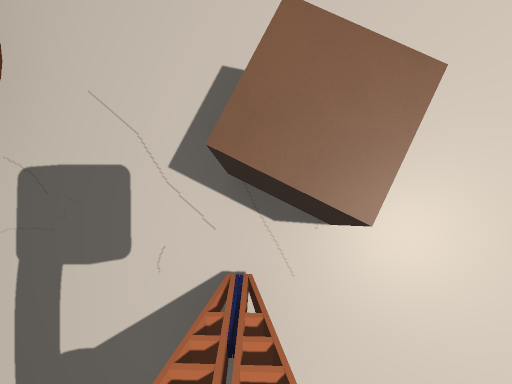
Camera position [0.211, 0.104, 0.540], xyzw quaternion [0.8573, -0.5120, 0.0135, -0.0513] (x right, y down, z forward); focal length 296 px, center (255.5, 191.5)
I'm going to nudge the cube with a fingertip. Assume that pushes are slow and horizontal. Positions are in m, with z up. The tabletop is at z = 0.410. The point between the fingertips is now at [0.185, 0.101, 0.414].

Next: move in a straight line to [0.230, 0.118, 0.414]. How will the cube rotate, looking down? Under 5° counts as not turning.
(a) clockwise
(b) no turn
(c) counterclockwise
a

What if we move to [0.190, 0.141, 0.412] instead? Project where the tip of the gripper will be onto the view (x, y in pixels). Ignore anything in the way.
[165, 225]

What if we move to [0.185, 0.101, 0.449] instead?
[230, 303]
